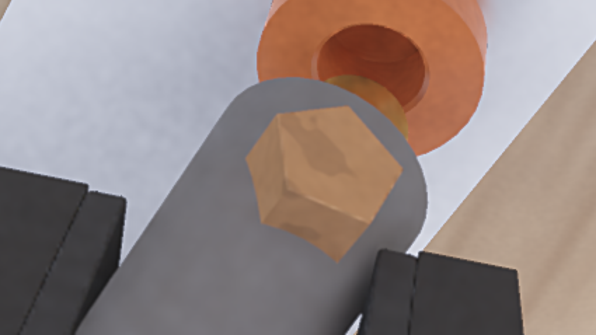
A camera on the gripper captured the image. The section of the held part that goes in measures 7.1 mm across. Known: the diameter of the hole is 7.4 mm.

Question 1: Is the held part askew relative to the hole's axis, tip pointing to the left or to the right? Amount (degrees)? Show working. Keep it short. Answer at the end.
Tip at x=360, y=117
10 mm back along its center line: x=294, y=211
If it were straight, that would be at x=339, y=221
The difference has a component of 46.1 px to the left
At about 16.79 px/mm, that's 46.1 / 16.79 = 2.7 mm
Its back end leans asin(2.7 / 10) = 16° that way, so its tip points to the right
Final answer: Right, 16 degrees

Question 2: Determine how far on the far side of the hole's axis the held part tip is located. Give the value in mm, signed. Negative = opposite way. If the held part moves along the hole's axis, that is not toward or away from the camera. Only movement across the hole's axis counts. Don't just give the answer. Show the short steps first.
Tip at x=360, y=117, hole at x=370, y=72
Gap along the axis ≈ 2.6 mm
Pushed straight in, it lands at x=365, y=94
Its miss has a component of 22.1 px further from the camera
Scale that way ≈ 11.85 px/mm
Offset = 22.1 / 11.85 = 1.9 mm
Final answer: 1.9

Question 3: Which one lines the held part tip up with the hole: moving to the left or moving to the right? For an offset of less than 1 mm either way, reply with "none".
none

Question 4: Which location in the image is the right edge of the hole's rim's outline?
x=423, y=83

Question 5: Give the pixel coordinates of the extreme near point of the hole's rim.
x=379, y=28

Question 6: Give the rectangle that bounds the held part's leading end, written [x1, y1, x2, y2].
[312, 72, 409, 161]

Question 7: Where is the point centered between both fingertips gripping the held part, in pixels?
x=244, y=277

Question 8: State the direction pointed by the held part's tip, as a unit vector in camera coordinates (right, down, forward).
[0.31, -0.43, 0.85]

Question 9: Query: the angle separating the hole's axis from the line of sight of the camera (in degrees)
36 degrees

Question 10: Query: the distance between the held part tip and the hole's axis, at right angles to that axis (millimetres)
1.9 mm
